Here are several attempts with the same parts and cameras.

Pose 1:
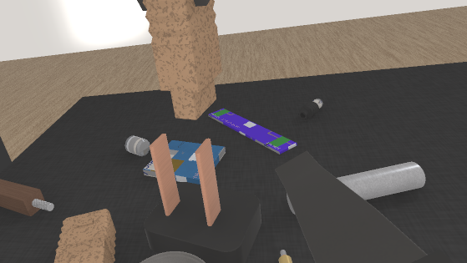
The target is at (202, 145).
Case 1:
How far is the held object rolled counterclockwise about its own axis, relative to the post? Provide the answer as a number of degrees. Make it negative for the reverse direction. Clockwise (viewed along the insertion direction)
0

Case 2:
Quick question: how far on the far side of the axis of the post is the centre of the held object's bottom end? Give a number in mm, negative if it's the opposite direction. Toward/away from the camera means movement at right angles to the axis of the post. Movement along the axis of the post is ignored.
-0.2
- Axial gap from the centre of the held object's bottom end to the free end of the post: 29.4 mm

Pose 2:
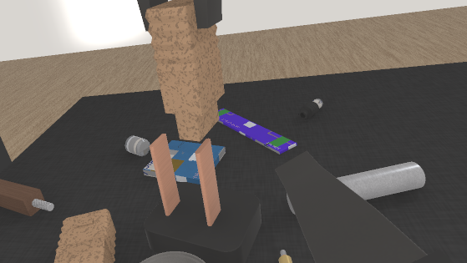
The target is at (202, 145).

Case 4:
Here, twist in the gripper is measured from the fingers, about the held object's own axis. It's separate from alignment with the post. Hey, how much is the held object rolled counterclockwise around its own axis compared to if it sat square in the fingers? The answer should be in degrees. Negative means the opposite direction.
0

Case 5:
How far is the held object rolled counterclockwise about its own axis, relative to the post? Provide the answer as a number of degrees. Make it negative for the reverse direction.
0

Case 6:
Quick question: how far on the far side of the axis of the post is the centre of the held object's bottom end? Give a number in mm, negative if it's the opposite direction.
0.0
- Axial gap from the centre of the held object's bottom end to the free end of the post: 13.6 mm

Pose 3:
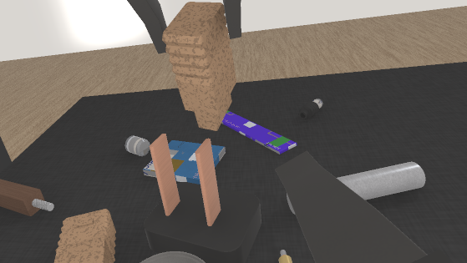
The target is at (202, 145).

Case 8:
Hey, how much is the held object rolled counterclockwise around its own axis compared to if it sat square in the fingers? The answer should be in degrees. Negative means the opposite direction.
-27

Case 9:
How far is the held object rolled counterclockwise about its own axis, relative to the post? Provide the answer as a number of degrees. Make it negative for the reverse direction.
-2

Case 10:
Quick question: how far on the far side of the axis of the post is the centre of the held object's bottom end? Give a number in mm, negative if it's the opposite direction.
31.2
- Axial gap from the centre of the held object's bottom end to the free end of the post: 8.3 mm

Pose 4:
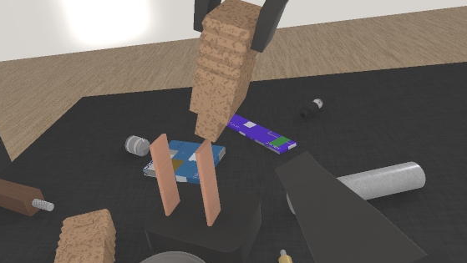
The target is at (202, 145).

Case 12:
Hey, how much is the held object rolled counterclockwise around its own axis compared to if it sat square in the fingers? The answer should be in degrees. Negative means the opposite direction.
0

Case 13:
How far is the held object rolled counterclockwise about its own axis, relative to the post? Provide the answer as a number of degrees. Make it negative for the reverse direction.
0

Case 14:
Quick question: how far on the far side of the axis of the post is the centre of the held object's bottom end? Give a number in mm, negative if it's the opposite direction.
8.4
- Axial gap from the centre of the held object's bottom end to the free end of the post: 10.5 mm

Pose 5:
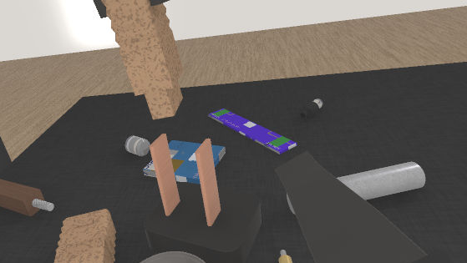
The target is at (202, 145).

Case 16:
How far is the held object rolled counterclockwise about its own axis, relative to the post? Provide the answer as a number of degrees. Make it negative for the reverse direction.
18

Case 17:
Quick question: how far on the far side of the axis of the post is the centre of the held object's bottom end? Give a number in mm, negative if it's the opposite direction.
15.5
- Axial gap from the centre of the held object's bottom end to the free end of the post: 26.3 mm

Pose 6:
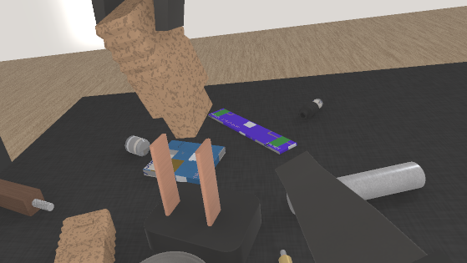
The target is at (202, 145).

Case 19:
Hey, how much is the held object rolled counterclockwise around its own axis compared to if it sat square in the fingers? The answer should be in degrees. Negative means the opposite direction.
-1

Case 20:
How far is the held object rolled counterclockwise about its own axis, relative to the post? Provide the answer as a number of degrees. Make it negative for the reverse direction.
0

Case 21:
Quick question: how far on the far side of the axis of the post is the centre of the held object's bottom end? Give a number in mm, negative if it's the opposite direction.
-4.8
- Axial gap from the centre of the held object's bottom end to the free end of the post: 22.5 mm
